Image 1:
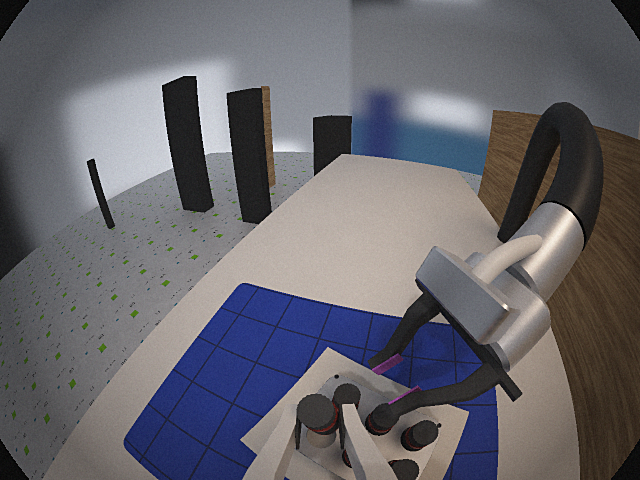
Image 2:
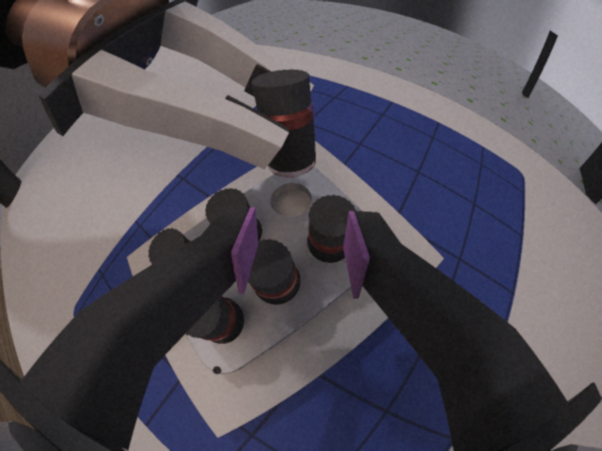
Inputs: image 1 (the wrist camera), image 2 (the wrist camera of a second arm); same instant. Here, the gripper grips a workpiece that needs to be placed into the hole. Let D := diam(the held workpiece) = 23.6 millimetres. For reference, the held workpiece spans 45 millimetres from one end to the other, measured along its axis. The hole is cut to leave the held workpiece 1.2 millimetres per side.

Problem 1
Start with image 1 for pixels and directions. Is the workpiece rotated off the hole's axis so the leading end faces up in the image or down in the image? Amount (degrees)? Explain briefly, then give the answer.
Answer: Leading end at [325, 421]
30 mm back along its center line: [318, 414]
If it were straight, that would be at [325, 411]
The difference has a component of 2.9 px down in the image
At about 1.38 px/mm, that's 2.9 / 1.38 = 2.1 mm
Its back end leans asin(2.1 / 30) = 4° that way, so its leading end points up in the image
Final answer: Up, 4°
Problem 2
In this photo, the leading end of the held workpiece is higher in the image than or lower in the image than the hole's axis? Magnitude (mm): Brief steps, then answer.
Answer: Leading end at [325, 421], hole at [321, 435]
Gap along the axis ≈ 36.5 mm
Pushed straight in, it lands at [324, 429]
Its miss has a component of 5.1 px up in the image
Scale that way ≈ 1.01 px/mm
Offset = 5.1 / 1.01 = 5.0 mm
Final answer: Higher, 5.0 mm
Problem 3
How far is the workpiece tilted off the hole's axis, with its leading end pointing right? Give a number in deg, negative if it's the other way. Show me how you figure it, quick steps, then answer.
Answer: Leading end at [325, 421]
30 mm back along its center line: [318, 414]
If it were straight, that would be at [325, 411]
The difference has a component of 6.8 px left
At about 1.57 px/mm, that's 6.8 / 1.57 = 4.3 mm
Its back end leans asin(4.3 / 30) = 8° that way, so its leading end points right
Final answer: +8
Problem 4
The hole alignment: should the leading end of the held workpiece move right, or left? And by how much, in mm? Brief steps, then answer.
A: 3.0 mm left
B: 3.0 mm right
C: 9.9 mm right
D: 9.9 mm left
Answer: Leading end at [325, 421], hole at [321, 435]
Gap along the axis ≈ 36.5 mm
Pushed straight in, it lands at [324, 429]
Its miss has a component of 3.5 px right
Scale that way ≈ 1.15 px/mm
Offset = 3.5 / 1.15 = 3.0 mm
Final answer: A
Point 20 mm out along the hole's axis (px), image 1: [321, 431]
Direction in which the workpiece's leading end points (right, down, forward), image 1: [0.15, 0.79, 0.59]
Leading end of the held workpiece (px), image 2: [292, 164]
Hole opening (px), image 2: [290, 199]
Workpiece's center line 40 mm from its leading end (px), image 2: [281, 87]
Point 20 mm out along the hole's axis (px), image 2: [287, 178]
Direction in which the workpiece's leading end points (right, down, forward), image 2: [0.08, 0.60, 0.79]
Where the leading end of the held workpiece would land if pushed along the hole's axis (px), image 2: [297, 204]
